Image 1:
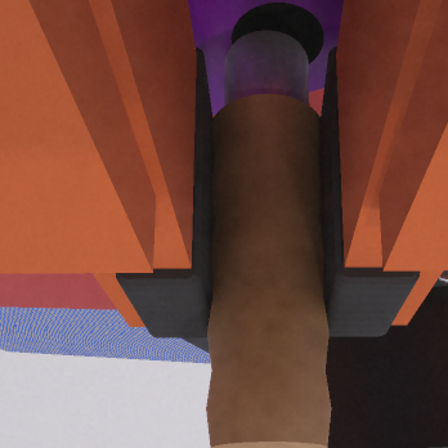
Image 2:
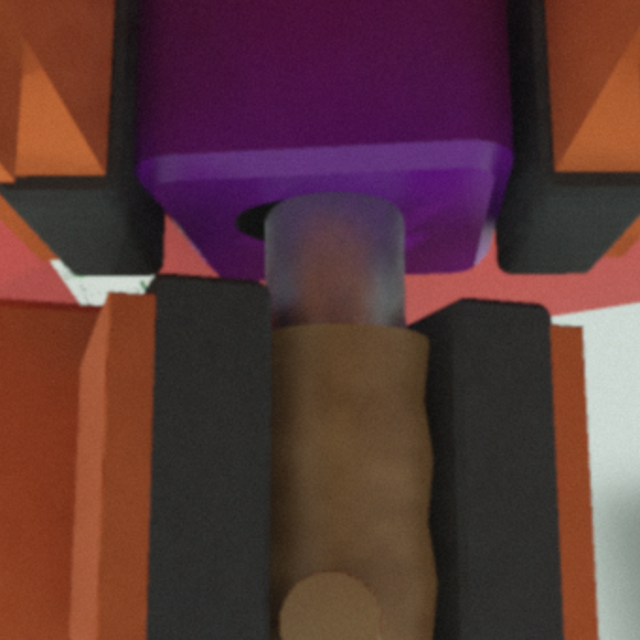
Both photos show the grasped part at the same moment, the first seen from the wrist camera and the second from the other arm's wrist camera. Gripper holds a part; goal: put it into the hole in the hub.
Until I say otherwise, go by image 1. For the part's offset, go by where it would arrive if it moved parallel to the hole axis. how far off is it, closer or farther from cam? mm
farther, 2.8 mm

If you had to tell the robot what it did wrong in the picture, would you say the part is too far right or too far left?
I'd say it's too far left.

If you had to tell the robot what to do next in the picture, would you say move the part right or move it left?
I'd say move it right.
